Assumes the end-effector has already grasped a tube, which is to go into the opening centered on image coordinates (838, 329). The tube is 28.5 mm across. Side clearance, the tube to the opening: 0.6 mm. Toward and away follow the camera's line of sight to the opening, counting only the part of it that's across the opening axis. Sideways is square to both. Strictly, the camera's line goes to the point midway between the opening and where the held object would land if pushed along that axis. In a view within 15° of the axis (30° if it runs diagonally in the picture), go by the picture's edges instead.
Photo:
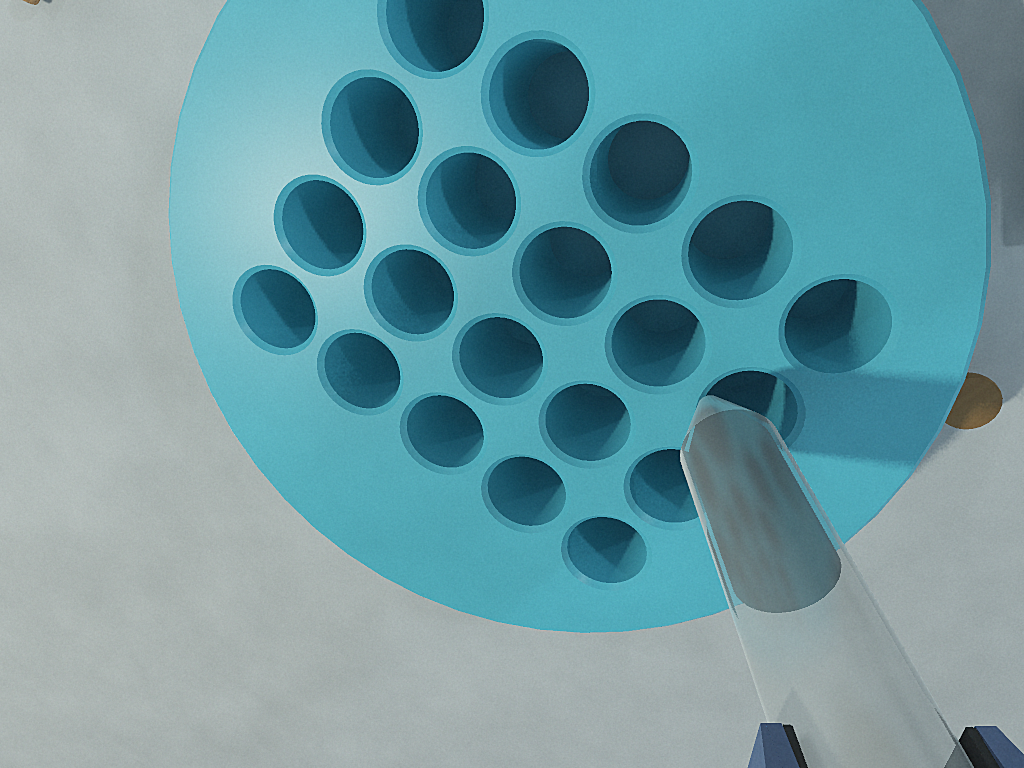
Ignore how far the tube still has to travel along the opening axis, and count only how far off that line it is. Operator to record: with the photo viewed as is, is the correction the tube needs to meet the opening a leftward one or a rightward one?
Rightward
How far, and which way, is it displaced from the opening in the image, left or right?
42.6 mm left
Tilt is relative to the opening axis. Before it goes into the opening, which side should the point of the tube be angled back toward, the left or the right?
It should be angled back toward the right.
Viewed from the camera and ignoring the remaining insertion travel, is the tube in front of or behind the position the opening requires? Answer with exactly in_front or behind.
behind
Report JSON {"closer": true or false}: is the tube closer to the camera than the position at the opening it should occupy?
{"closer": false}
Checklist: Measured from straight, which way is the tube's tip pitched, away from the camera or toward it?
The tip is pitched 11° toward the camera.
